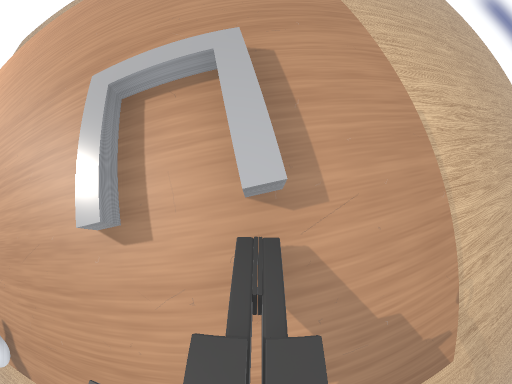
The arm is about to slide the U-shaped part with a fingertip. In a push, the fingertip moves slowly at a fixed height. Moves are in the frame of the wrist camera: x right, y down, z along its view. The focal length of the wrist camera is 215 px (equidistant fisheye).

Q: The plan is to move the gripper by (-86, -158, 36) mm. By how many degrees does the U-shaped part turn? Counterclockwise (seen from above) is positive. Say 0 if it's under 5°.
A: 9
